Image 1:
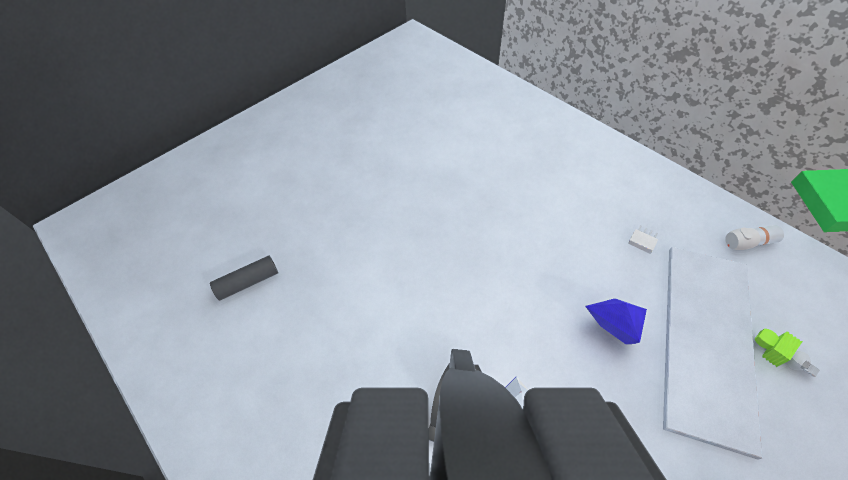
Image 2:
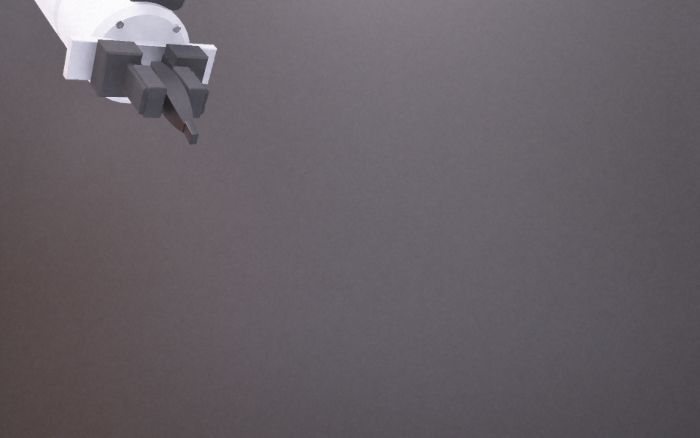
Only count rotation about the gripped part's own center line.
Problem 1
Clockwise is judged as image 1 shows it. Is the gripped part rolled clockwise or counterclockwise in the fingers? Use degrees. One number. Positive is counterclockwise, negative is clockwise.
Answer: -7
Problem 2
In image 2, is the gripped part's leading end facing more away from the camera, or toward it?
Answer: Toward
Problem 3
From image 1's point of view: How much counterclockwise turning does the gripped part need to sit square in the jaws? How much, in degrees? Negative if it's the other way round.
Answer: 7
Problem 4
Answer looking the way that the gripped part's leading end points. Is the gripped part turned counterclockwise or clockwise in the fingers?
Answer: Clockwise
